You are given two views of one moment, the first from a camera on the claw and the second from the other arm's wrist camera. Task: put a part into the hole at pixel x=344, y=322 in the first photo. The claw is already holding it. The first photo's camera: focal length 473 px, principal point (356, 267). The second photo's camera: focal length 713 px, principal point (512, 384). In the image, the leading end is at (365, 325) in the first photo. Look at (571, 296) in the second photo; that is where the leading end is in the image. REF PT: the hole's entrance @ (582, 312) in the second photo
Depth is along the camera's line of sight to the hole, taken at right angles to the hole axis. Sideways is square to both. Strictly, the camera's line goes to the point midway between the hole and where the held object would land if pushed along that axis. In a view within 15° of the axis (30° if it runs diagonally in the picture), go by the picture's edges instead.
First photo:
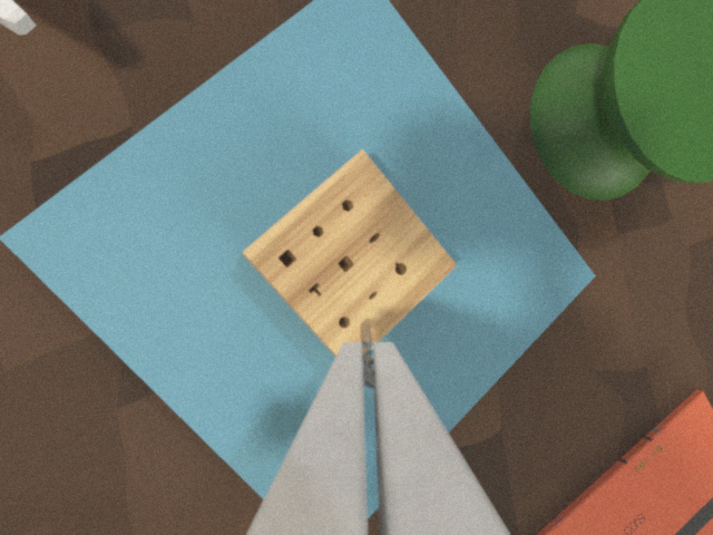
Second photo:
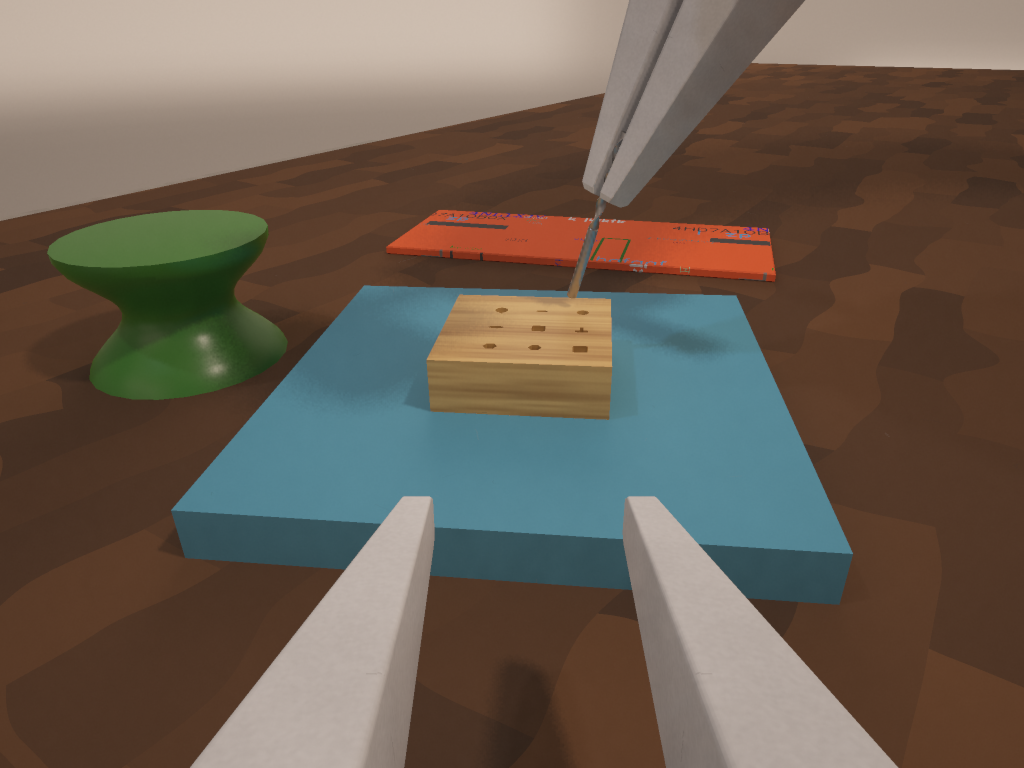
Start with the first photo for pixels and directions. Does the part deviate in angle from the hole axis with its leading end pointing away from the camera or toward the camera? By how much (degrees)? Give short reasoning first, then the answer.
Leading end at (365, 325)
50 mm back along its center line: (369, 382)
If it were straight, that would be at (431, 354)
The difference has a component of 41.9 px toward the camera
At about 4.62 px/mm, that's 41.9 / 4.62 = 9.1 mm
Its tail end leans asin(9.1 / 50) = 10° that way, so its leading end points away from the camera
Answer: Away, 10 degrees

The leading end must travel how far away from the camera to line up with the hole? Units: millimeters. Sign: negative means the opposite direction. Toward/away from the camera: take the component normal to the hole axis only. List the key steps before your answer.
The first photo: leading end at (365, 325), hole at (344, 322)
The second photo: leading end at (571, 296), hole at (582, 312)
Let g be the gap along the axis, d the offset away from the first photo's camera, and s the offset downward in the first photo
s ≈ -1.7 mm
In the first photo it looks 6.2 mm out along the axis: 0.25 g + 0.97 d + 0.02 s = 6.2
In the second photo it looks 4.8 mm out along the axis: 0.93 g + 0.35 d + 0.14 s = 4.8
Solving: g = 3.3 mm, d = 5.6 mm
Answer: -5.6

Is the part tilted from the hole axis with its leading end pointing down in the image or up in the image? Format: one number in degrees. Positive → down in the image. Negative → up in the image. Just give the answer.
-12

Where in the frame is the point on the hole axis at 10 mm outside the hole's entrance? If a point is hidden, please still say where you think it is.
(352, 326)

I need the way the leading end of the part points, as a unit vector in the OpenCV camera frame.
[0.00, -0.11, 0.99]

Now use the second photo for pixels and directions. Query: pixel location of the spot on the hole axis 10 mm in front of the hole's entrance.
(583, 281)

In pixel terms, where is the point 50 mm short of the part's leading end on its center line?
(623, 135)

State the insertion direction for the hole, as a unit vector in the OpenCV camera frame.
[0.01, 0.88, 0.47]

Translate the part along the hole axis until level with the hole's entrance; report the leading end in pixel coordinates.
(571, 306)

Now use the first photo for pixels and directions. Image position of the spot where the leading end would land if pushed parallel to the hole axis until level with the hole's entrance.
(362, 324)

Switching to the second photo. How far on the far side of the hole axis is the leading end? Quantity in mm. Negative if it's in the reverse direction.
4.5

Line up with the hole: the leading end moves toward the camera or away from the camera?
Toward
